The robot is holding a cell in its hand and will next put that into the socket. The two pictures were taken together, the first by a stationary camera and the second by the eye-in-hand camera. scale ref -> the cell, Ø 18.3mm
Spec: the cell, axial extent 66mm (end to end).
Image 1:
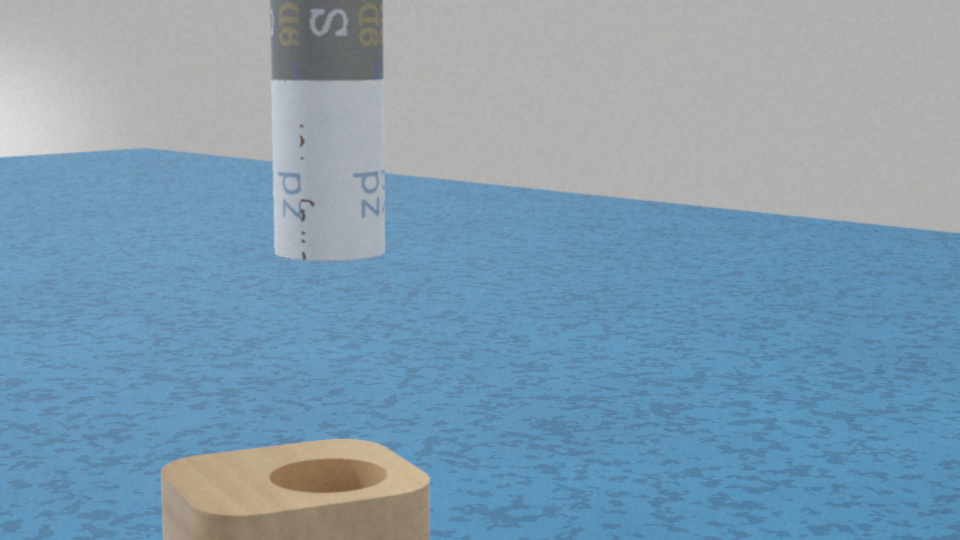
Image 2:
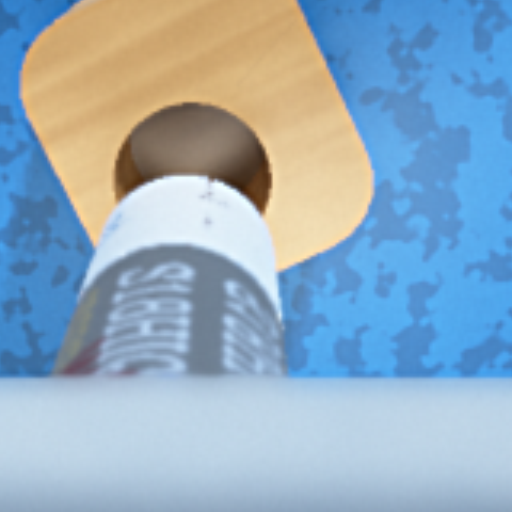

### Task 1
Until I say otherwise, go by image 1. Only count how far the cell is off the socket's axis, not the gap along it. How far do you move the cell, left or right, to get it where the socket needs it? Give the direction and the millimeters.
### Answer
1 mm left
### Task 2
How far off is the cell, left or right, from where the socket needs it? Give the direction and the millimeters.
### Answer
1 mm right
